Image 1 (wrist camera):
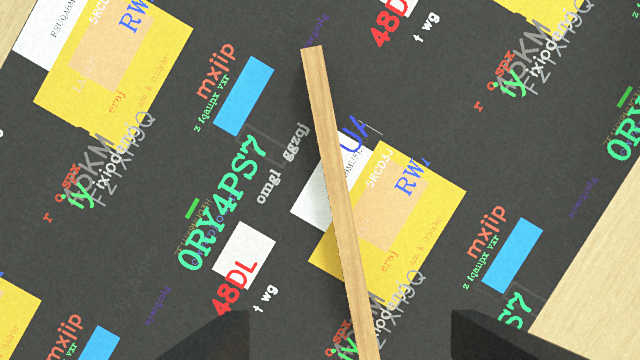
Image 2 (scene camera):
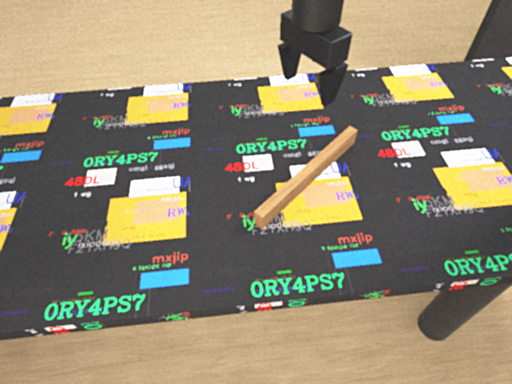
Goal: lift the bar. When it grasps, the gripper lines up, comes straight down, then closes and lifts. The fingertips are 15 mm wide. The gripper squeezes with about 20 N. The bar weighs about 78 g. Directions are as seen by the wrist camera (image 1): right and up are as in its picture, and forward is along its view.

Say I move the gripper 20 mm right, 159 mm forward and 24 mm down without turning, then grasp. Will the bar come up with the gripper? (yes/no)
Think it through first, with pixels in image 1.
Open fingertips: [316, 270] and [397, 270]
Their height above the table: 26 mm
Way in: clear.
The fingers overlap it by 5 mm from their tips.
Width at the pads: 19 mm
Once gripped, the pads press on it head-on.
Weight: about 78 g
Center of mass: [340, 207], 51 mm horizontally from the middle of where it's gripped
The pads can hold that.
Answer: yes

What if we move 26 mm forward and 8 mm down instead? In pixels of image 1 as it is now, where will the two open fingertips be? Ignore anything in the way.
[263, 321] and [424, 320]

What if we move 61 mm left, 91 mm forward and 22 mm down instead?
[180, 299] and [288, 299]

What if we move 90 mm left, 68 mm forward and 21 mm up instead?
[107, 232] and [230, 232]

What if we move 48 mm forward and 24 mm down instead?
[271, 337] and [410, 336]

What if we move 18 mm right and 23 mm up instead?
[305, 262] and [506, 261]

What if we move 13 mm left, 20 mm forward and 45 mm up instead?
[226, 191] and [395, 190]

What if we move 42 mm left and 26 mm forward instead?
[159, 302] and [321, 302]
